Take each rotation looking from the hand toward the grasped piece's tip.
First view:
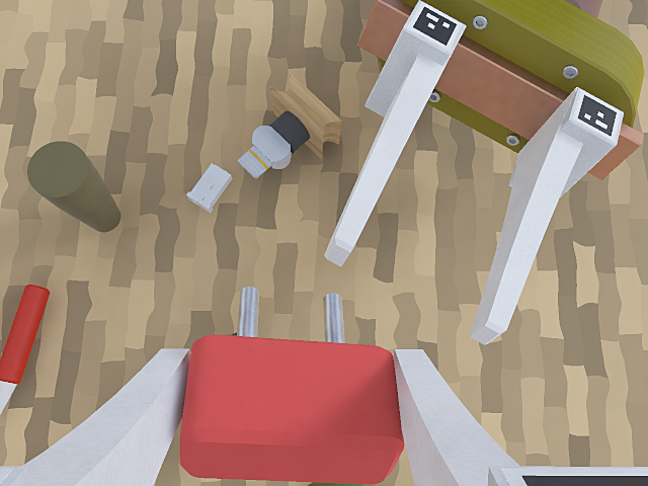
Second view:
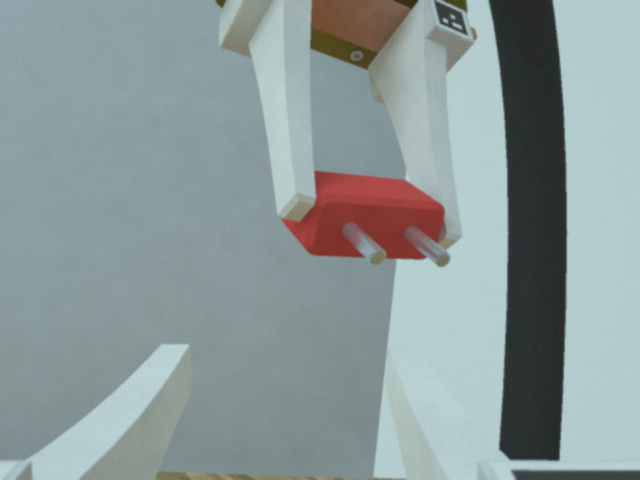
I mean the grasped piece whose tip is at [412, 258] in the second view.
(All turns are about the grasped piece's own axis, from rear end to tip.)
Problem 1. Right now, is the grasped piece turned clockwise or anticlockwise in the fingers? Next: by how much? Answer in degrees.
Clockwise, 9°
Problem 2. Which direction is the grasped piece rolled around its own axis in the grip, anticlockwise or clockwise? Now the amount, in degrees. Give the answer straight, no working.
Clockwise, 9°
